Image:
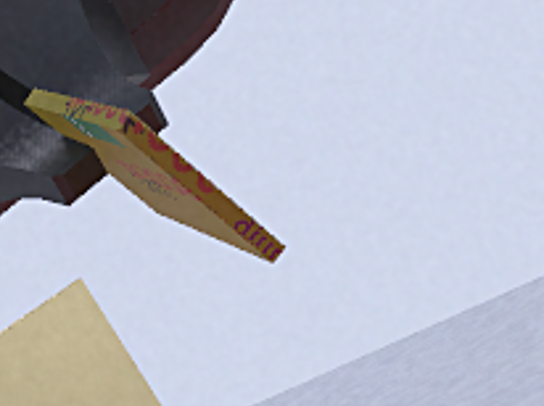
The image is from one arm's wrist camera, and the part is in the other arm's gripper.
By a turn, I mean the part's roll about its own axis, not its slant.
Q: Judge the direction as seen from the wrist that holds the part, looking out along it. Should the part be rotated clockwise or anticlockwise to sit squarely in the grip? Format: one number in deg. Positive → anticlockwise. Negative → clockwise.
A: 17.7
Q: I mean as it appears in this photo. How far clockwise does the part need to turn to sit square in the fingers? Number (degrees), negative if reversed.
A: 17.7
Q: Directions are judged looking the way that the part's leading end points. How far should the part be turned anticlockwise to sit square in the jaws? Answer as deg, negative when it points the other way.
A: 17.7
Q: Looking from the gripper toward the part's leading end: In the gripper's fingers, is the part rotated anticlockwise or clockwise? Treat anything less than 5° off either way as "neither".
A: clockwise
